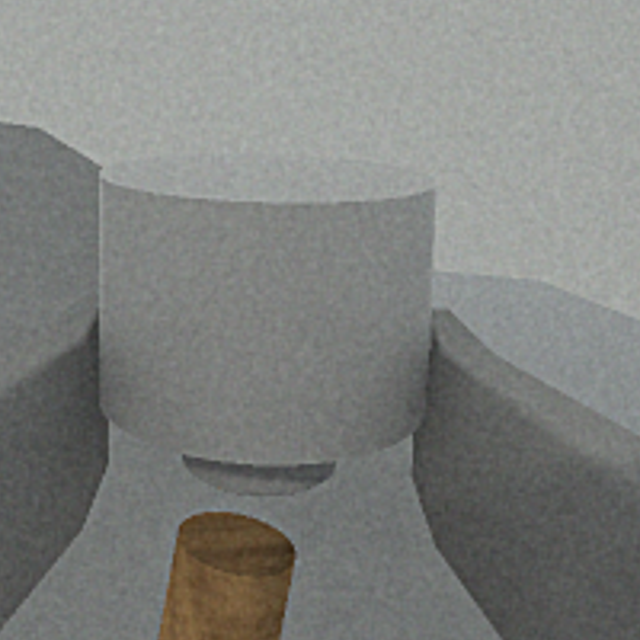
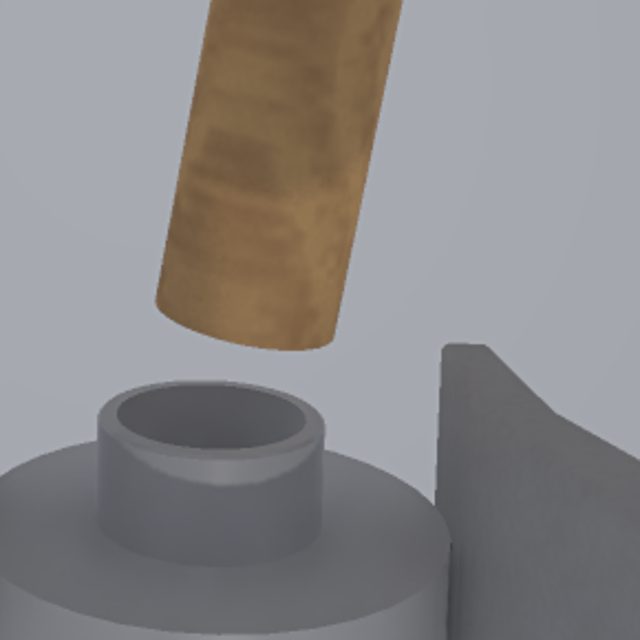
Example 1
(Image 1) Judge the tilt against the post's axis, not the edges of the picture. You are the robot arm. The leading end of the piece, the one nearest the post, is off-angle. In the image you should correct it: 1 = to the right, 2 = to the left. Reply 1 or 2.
2
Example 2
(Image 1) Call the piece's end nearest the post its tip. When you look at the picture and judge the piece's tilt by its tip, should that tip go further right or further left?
The tip should go further left.
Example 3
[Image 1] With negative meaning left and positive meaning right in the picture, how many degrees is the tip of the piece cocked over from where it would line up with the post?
9°
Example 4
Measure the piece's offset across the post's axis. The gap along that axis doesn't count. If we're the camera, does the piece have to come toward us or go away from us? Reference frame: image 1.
toward us
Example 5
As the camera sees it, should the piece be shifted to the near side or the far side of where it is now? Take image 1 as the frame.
the near side
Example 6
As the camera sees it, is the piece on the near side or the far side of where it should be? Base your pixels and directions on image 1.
the far side
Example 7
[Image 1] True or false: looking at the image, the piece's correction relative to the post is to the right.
False
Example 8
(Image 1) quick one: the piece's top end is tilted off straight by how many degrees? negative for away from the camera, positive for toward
+3°
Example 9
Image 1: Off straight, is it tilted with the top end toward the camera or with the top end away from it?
Top toward
